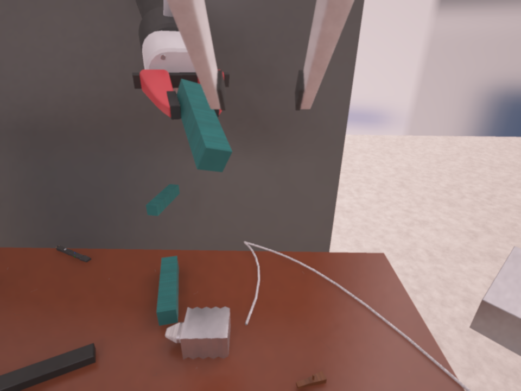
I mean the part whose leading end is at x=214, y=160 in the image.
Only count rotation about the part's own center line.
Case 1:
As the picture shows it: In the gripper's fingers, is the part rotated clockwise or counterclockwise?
Clockwise

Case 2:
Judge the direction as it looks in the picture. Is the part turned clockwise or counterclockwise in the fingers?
Clockwise

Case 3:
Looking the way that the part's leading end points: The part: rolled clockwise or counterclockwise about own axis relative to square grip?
Counterclockwise
